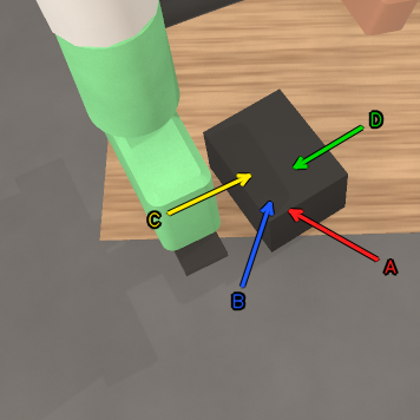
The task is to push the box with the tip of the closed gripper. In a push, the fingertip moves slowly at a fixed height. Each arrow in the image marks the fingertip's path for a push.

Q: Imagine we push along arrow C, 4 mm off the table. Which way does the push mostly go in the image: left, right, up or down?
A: right

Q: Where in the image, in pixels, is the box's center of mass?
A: (275, 170)

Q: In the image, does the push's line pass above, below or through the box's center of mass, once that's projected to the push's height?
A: Above it

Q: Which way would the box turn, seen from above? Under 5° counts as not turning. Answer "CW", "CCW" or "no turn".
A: CW
